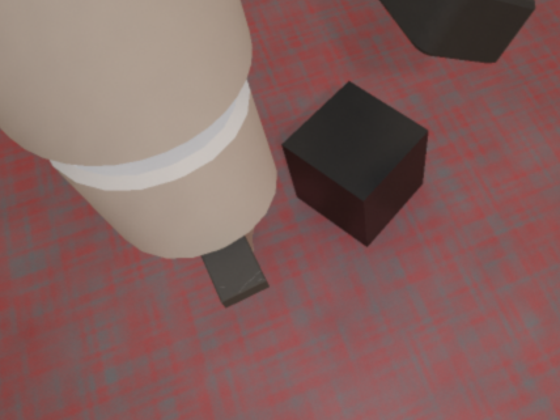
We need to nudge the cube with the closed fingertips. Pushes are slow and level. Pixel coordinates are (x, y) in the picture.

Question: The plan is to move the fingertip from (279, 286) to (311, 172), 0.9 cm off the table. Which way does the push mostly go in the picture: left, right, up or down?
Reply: up

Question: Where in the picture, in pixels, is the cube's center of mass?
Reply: (358, 165)

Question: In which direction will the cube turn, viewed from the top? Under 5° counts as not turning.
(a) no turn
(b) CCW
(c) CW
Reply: c
